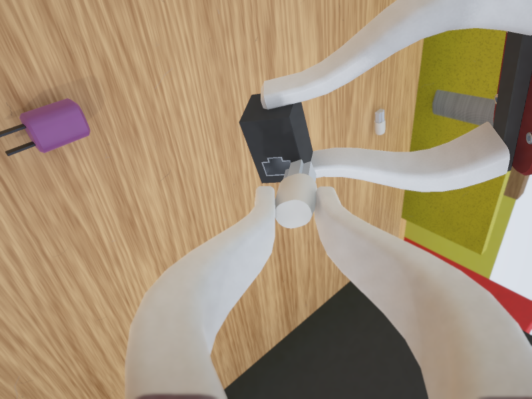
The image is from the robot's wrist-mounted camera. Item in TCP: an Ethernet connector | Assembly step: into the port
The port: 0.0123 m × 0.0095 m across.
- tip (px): [301, 171]
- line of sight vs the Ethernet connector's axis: 26°
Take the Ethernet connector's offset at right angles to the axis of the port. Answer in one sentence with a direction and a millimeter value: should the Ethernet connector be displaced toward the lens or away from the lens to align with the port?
It should be displaced 5.1 mm away from the lens.
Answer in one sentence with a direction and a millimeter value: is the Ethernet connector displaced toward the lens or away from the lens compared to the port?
It is displaced 5.1 mm toward the lens.
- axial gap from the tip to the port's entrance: 3.8 mm
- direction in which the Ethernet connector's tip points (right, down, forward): [0.16, -0.50, 0.85]
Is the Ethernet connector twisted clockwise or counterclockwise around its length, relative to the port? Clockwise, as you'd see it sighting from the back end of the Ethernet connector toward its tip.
counterclockwise
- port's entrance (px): [277, 168]
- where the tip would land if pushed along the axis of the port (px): [302, 166]
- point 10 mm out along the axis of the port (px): [273, 183]
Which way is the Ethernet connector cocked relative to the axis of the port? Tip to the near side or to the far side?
far side
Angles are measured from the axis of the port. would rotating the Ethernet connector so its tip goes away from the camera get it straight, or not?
no
